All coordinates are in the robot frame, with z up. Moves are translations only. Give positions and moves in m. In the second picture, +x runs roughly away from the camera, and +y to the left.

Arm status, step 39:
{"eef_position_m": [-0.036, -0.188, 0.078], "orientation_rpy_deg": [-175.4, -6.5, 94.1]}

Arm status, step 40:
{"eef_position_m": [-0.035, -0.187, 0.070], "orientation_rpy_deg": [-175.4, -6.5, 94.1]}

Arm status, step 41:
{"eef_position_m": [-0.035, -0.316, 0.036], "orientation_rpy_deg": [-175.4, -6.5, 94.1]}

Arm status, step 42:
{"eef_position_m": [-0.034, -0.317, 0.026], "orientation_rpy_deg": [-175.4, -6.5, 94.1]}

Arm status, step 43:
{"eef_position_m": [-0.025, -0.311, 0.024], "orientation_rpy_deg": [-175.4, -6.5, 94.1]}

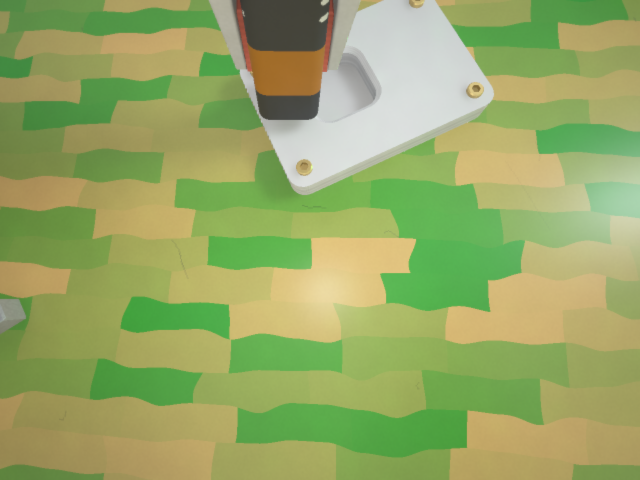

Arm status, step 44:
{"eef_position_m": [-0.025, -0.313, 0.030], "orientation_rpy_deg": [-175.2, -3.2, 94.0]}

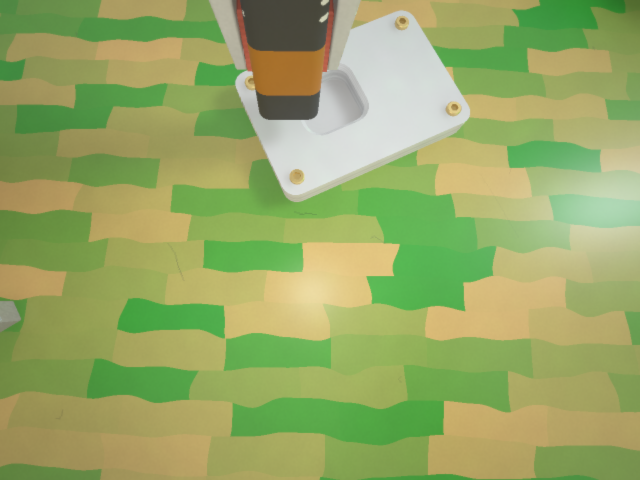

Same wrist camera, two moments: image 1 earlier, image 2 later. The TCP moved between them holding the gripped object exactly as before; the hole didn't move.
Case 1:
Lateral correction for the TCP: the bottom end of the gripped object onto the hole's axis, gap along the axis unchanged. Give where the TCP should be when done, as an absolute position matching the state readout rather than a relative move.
[-0.018, -0.325, 0.030]

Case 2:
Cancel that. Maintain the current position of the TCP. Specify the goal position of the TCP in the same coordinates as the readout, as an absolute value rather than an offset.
[-0.025, -0.313, 0.030]

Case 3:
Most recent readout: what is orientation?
[-175.2, -3.2, 94.0]
